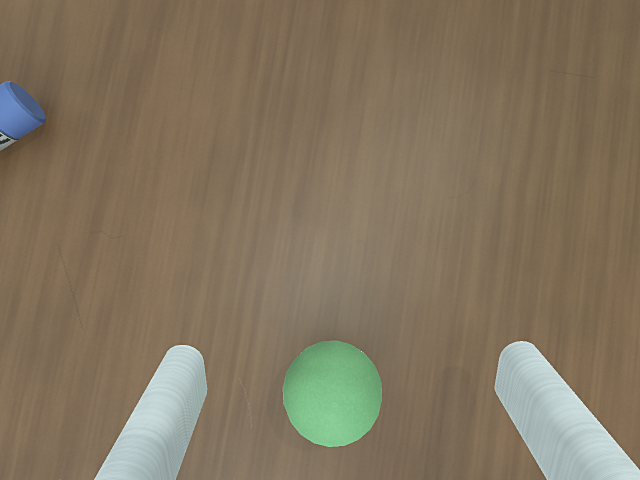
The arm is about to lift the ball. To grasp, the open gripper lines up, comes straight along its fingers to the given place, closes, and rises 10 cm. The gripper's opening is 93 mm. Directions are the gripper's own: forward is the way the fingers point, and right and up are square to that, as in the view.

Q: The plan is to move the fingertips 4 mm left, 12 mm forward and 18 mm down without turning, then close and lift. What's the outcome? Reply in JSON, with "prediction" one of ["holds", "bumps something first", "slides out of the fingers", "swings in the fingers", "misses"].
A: {"prediction": "holds"}

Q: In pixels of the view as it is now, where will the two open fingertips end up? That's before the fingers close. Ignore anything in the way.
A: (207, 392) and (463, 389)

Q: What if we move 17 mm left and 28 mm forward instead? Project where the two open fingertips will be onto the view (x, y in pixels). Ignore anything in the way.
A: (180, 325) and (421, 322)

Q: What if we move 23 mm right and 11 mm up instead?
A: (275, 342) and (572, 338)
